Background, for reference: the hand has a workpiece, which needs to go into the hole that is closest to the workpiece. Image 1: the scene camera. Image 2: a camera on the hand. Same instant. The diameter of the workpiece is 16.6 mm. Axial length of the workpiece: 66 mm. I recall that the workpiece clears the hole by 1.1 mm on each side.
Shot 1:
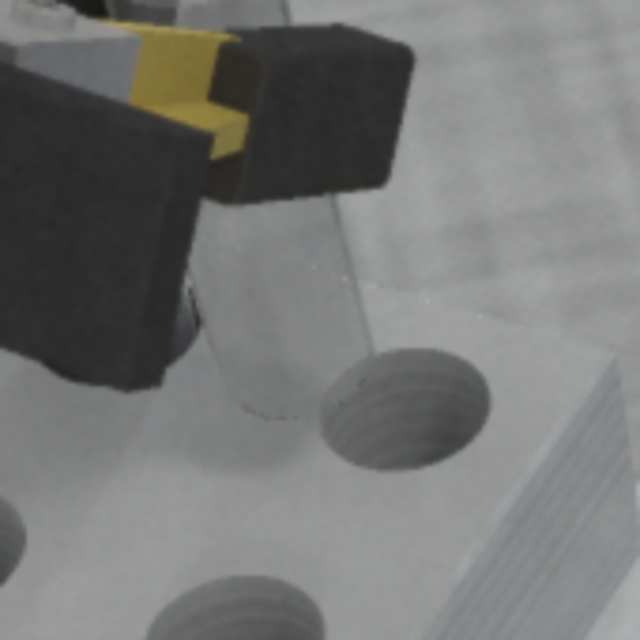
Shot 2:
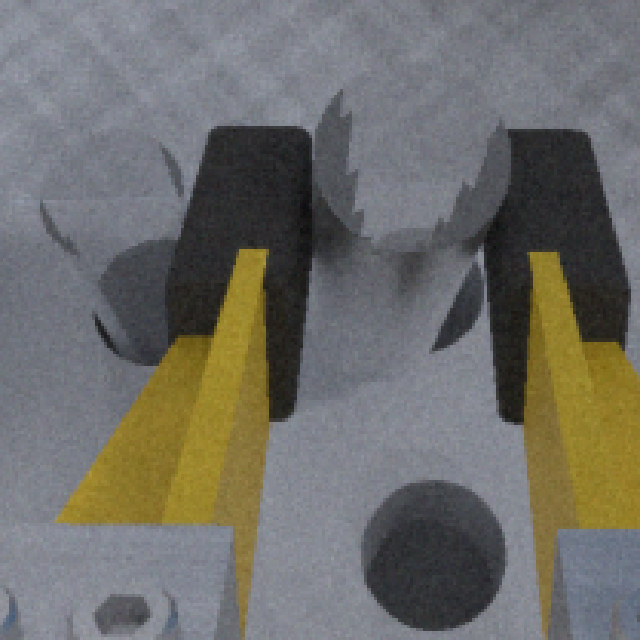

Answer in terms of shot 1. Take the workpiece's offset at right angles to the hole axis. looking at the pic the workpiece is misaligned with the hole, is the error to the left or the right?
to the left
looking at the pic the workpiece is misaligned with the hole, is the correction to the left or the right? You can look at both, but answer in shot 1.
to the right
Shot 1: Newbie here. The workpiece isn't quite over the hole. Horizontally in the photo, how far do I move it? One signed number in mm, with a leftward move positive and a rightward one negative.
-10.1 mm
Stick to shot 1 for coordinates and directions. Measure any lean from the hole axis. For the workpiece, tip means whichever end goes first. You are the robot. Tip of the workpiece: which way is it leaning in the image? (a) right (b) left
a
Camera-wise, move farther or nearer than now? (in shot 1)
Farther
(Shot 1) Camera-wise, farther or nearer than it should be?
Nearer
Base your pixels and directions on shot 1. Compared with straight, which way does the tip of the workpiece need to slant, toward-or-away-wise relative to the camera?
Toward the camera
